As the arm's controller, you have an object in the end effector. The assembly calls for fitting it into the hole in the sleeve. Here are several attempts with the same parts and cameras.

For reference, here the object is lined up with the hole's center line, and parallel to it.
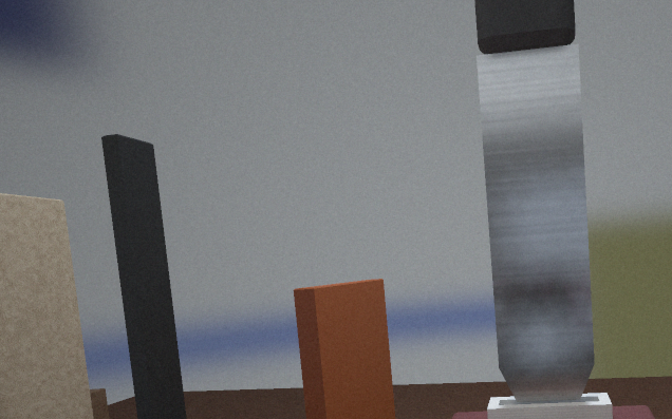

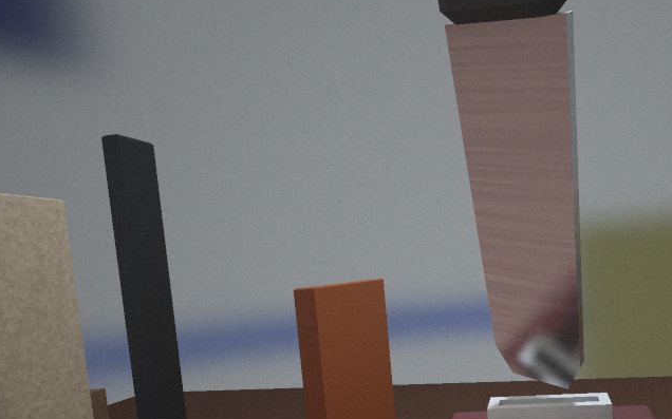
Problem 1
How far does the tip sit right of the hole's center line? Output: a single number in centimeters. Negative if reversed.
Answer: -0.14

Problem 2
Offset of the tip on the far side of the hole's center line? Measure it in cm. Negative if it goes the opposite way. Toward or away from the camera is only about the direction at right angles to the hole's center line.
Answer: +0.53

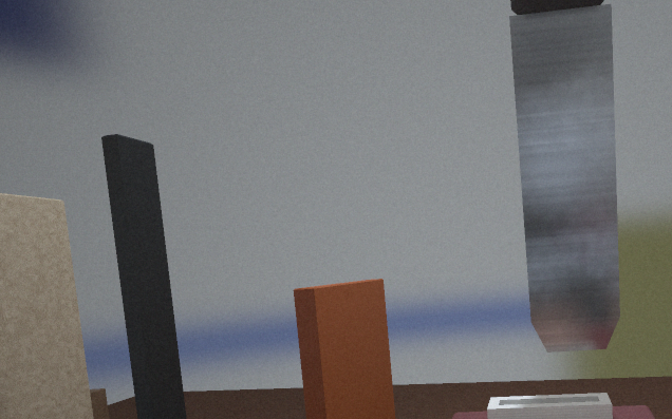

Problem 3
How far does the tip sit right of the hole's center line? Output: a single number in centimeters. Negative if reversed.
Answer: +0.70

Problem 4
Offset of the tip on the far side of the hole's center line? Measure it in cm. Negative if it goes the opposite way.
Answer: +1.14

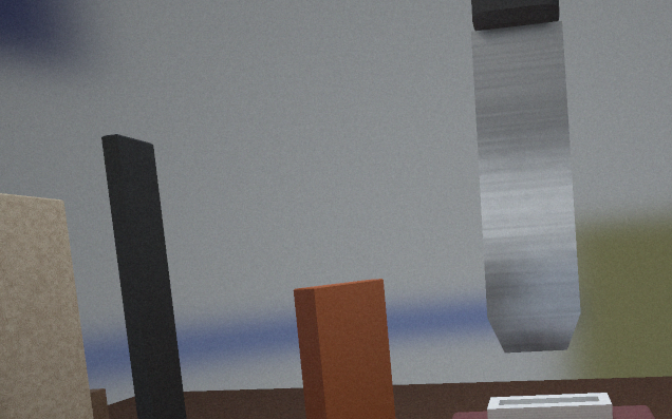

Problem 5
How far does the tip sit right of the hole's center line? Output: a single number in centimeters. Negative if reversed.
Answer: -0.21

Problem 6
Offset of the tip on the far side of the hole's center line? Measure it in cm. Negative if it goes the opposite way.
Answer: +0.23

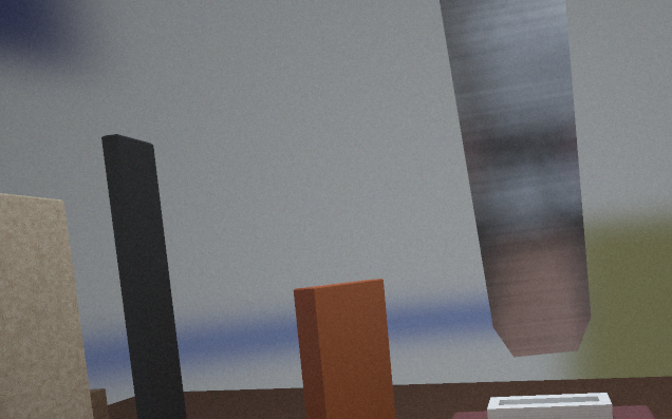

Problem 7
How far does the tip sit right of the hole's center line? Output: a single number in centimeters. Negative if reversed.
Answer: 0.00

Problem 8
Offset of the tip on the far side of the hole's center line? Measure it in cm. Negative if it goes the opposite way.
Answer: -0.01

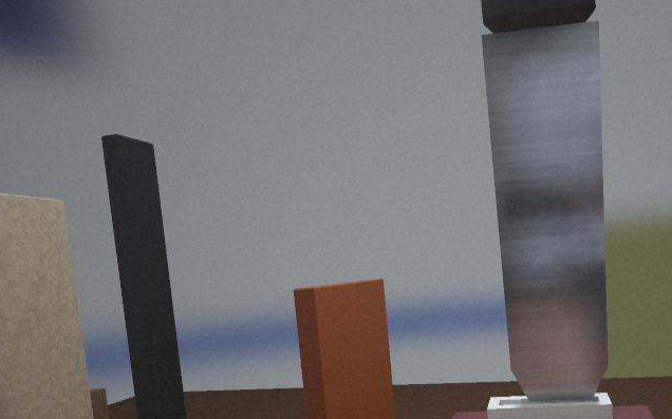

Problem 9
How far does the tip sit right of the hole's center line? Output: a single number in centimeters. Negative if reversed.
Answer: +0.27

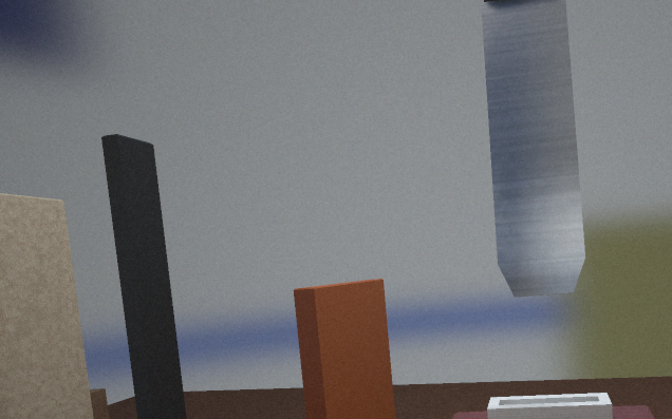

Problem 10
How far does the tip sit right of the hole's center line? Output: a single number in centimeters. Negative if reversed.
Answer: +0.04

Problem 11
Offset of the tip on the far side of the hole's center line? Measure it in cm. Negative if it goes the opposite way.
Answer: +1.07

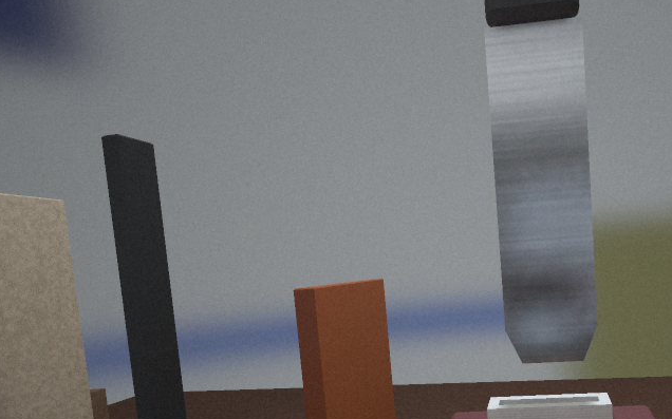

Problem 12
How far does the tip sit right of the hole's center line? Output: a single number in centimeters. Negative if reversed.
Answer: +0.15

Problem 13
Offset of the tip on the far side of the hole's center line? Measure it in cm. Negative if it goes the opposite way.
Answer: +0.54
